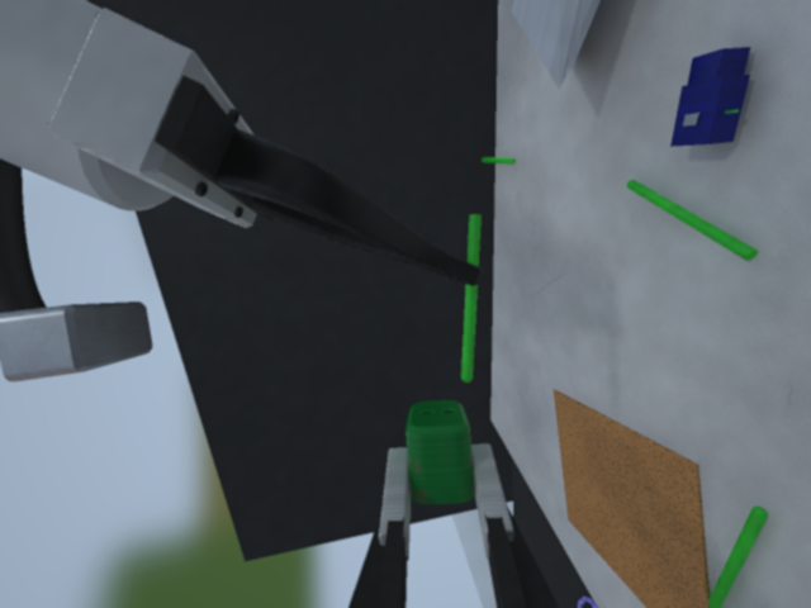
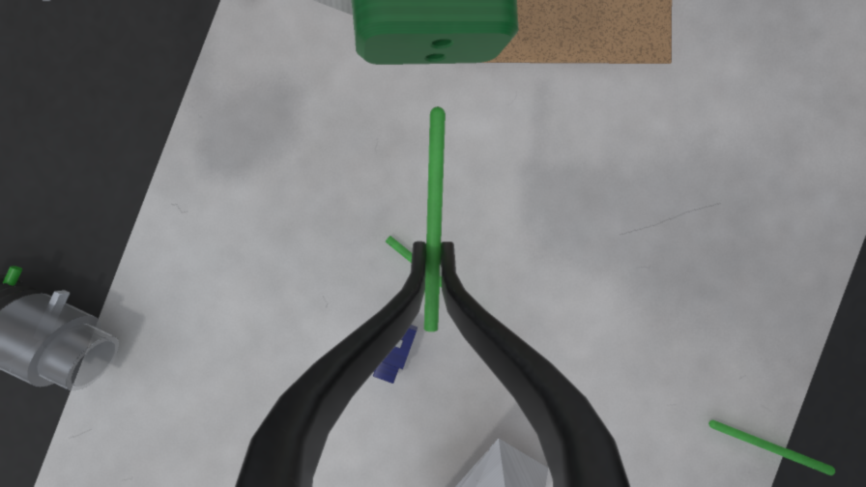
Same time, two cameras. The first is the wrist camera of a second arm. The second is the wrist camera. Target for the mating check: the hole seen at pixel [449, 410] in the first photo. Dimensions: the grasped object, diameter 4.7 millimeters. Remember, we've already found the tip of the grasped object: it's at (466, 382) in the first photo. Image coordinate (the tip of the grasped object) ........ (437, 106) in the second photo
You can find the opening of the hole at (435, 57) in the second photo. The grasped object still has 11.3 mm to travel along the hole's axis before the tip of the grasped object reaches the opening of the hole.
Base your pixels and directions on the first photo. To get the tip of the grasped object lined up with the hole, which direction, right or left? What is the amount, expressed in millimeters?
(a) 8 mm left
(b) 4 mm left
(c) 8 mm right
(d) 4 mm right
a
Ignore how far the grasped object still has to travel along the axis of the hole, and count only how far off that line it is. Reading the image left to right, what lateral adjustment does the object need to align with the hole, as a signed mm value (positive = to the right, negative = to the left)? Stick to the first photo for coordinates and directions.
-8 mm
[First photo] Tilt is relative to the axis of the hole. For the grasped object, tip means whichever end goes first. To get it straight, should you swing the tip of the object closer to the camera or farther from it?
closer
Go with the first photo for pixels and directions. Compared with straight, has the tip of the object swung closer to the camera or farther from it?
farther
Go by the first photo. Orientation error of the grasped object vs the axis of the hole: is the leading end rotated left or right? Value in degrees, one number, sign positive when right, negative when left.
-7
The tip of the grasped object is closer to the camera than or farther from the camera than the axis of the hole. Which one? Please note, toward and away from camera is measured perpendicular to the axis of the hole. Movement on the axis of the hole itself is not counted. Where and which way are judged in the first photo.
Farther
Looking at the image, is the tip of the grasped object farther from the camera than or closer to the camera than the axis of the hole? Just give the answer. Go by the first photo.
Farther
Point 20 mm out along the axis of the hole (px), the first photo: (445, 363)
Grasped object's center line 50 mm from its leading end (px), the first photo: (472, 264)
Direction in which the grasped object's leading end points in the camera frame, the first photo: [-0.04, 1.00, 0.06]
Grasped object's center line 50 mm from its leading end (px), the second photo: (432, 269)
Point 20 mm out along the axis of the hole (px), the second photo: (440, 130)
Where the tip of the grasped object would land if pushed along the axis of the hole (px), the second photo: (434, 68)
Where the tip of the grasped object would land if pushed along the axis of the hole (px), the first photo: (468, 408)
